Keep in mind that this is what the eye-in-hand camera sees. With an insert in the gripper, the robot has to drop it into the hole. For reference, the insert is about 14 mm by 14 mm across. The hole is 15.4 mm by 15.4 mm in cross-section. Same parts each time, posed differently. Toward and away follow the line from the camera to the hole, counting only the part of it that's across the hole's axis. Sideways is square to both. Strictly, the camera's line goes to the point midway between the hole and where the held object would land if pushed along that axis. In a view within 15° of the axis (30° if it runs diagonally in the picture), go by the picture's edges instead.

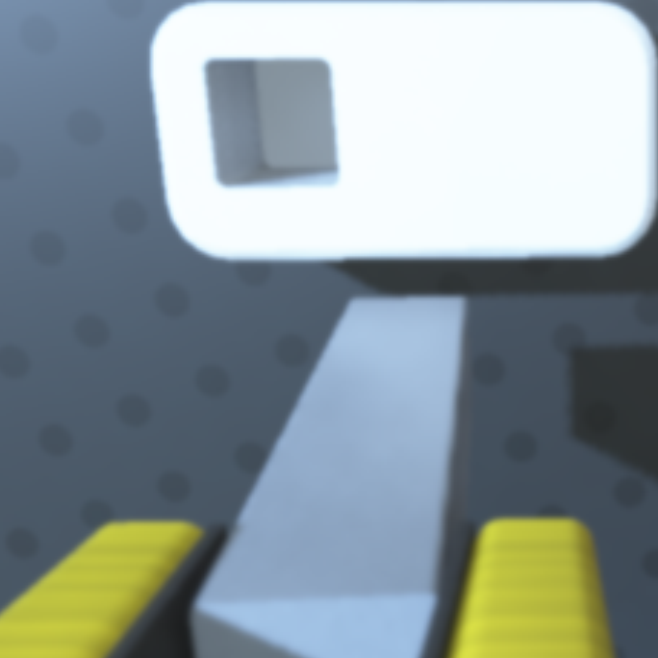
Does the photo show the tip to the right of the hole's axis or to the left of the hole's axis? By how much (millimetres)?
right, 16.7 mm

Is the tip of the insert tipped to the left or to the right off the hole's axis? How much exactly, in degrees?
left, 4°

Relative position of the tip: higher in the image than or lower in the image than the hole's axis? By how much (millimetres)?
lower, 26.3 mm
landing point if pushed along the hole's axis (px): (422, 335)

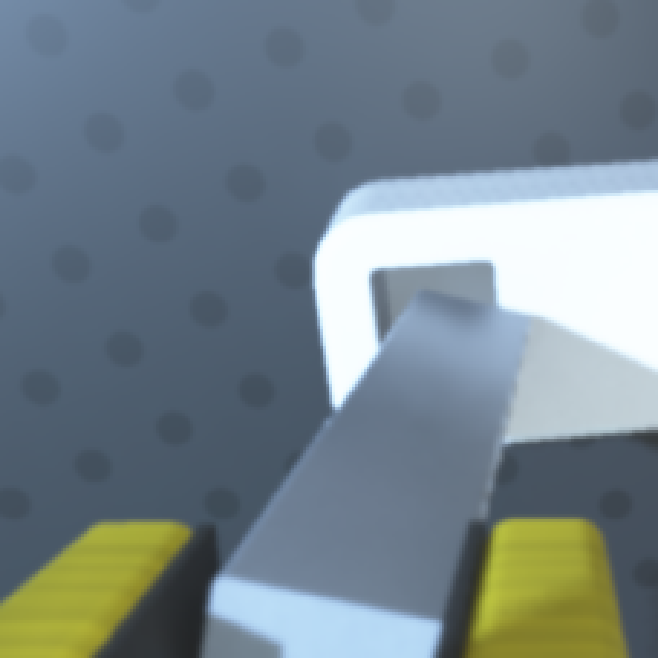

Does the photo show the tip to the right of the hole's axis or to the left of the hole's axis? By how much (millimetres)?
right, 3.0 mm

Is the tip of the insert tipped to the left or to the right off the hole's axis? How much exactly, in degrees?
right, 6°

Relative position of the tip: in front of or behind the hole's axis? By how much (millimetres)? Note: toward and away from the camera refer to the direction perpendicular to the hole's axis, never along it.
behind, 3.1 mm
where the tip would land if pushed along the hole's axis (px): (464, 350)

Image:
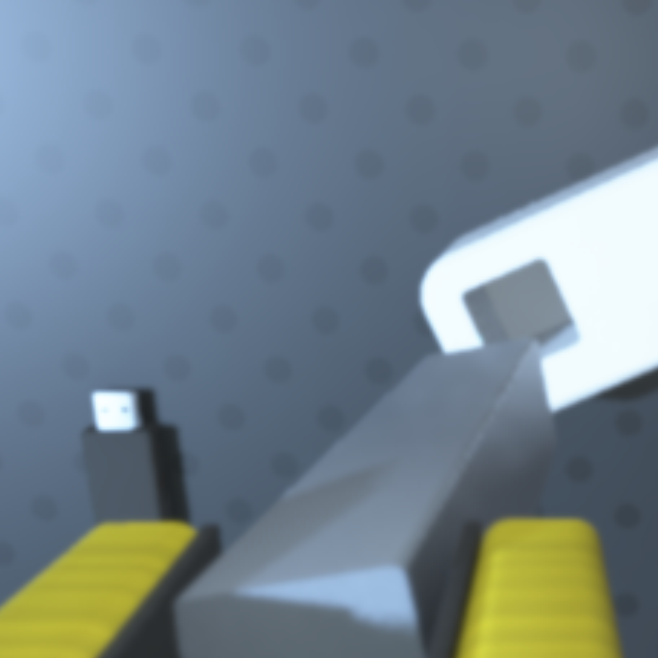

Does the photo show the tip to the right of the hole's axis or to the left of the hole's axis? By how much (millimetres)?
right, 0.1 mm

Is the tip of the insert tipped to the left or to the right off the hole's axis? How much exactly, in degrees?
right, 2°

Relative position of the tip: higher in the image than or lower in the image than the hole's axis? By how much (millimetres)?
lower, 0.3 mm
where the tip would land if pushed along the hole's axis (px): (522, 319)

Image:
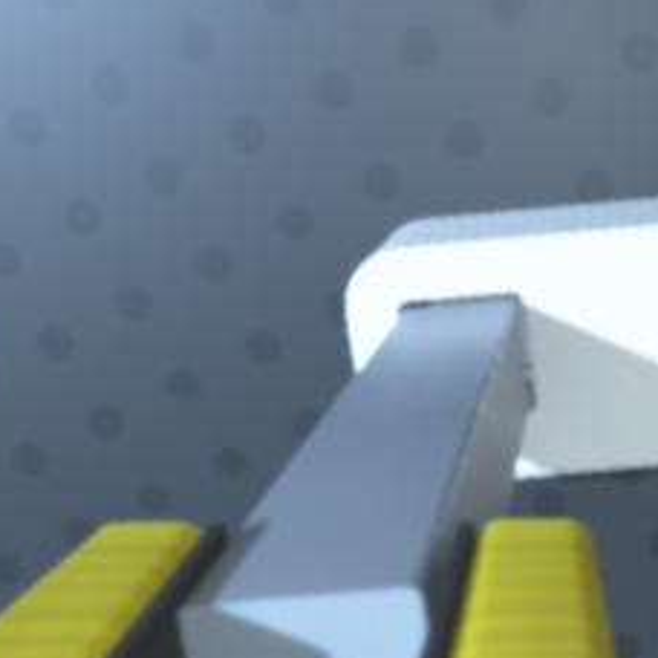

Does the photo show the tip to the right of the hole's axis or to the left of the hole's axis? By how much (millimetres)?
0.0 mm

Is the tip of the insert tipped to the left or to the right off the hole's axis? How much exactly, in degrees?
0°

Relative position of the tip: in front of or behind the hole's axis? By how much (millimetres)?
0.0 mm
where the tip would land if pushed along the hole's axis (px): (467, 358)

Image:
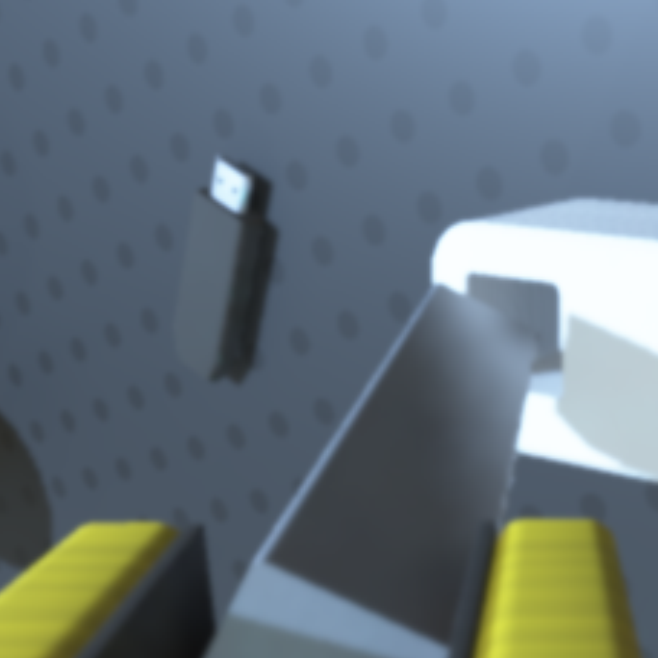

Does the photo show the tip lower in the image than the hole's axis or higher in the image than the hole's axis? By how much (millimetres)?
lower, 0.6 mm

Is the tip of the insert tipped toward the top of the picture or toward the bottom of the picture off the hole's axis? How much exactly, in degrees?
up, 11°

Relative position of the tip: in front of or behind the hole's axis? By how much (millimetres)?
in front, 2.1 mm
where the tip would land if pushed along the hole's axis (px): (526, 335)

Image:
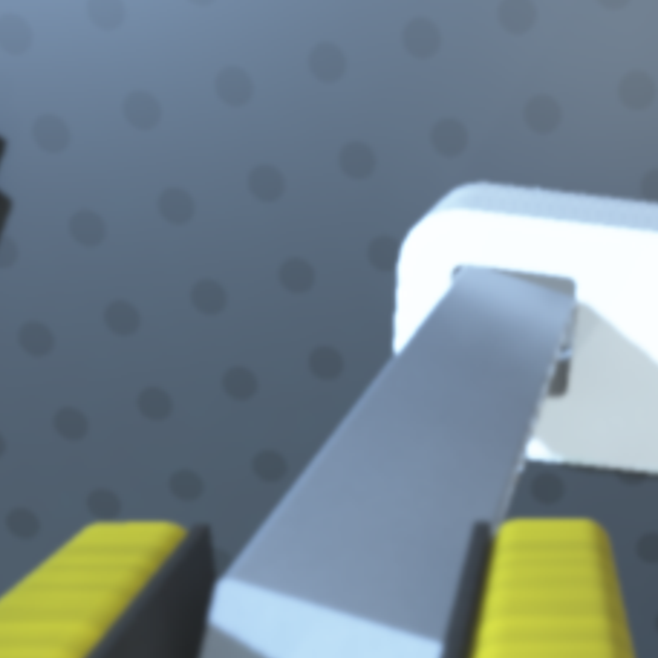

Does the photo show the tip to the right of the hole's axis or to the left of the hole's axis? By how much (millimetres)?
left, 0.4 mm

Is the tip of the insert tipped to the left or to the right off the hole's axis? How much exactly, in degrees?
right, 3°

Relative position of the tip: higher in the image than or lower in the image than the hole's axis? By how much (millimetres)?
higher, 0.4 mm
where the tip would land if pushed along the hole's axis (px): (506, 329)

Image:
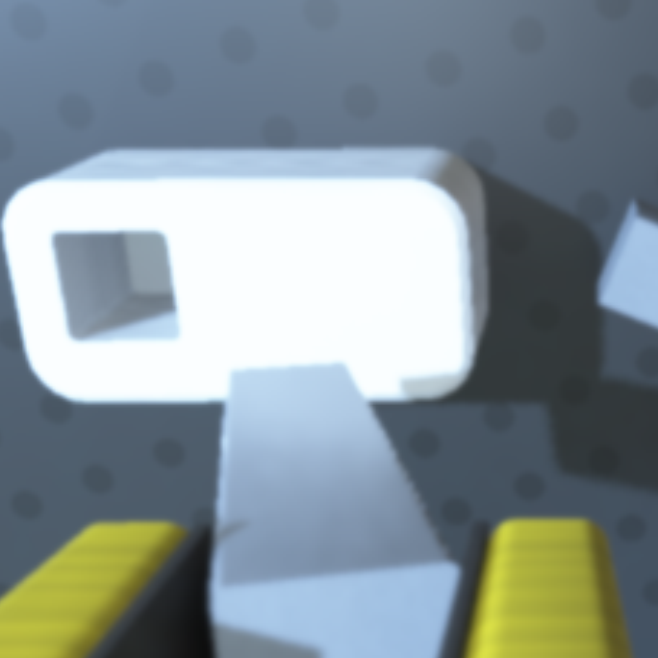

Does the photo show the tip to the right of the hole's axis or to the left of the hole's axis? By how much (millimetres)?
right, 27.2 mm

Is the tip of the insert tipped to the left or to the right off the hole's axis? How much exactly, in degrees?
left, 15°

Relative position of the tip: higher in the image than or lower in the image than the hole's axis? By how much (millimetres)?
lower, 10.8 mm
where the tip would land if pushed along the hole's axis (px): (329, 363)

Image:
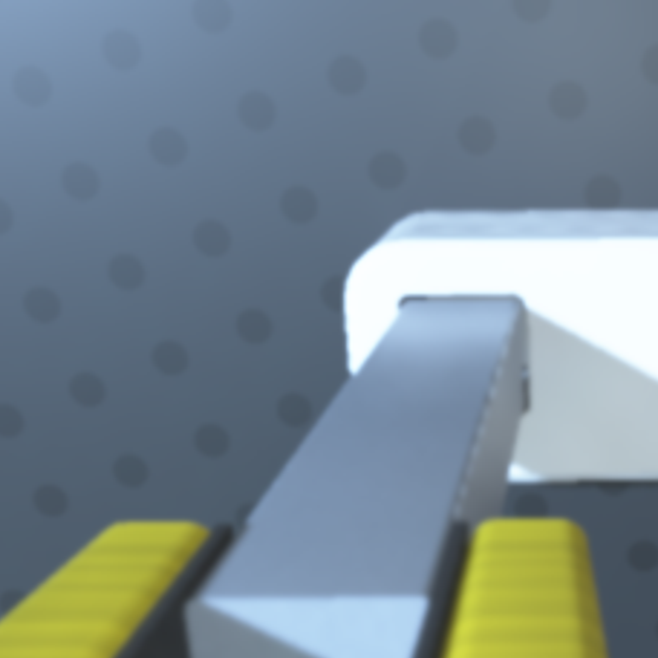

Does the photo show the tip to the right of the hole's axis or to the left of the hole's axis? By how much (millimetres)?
0.0 mm

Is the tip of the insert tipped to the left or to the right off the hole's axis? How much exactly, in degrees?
0°

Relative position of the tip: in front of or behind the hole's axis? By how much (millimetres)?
0.0 mm
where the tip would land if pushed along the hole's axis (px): (464, 356)
